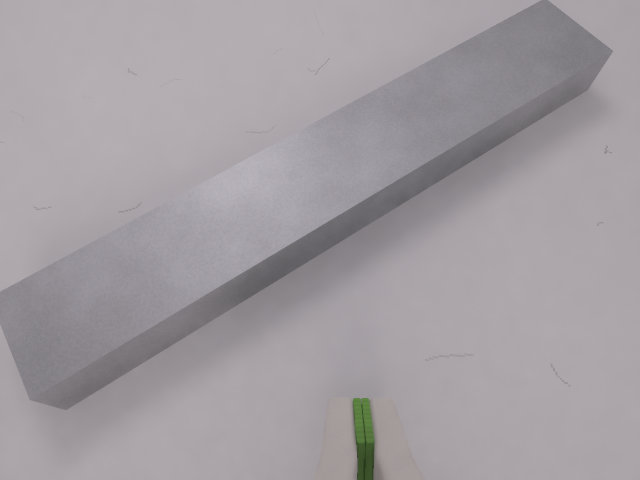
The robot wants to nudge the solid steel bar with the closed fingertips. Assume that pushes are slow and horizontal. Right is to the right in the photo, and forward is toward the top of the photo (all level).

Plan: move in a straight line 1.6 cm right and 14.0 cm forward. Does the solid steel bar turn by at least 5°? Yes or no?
Yes
